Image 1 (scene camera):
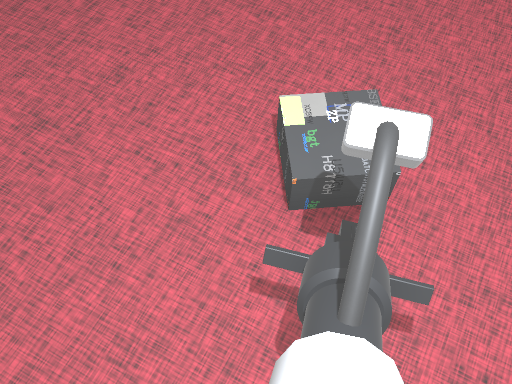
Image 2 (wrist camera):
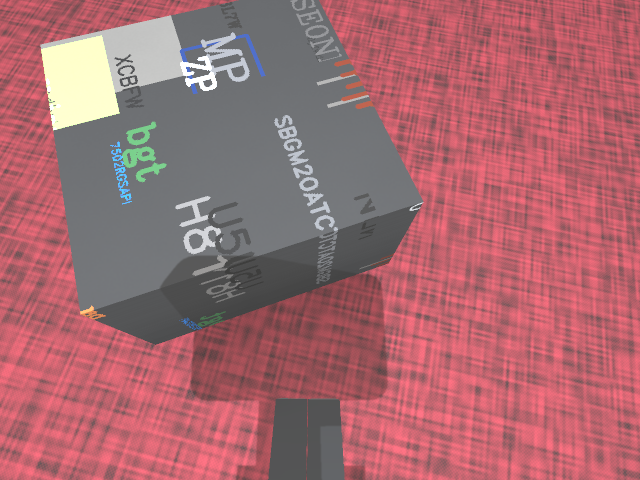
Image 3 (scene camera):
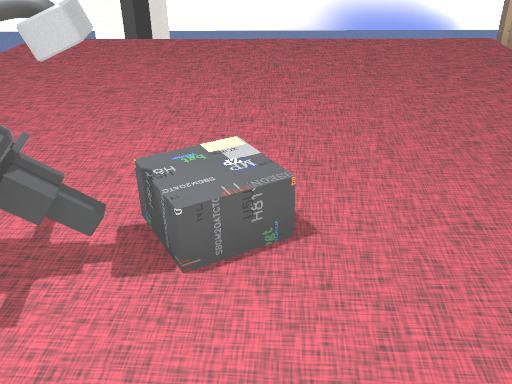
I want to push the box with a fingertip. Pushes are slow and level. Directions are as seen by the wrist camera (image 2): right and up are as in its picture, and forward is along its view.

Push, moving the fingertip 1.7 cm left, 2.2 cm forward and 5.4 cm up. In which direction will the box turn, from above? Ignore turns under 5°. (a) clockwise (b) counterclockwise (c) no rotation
c
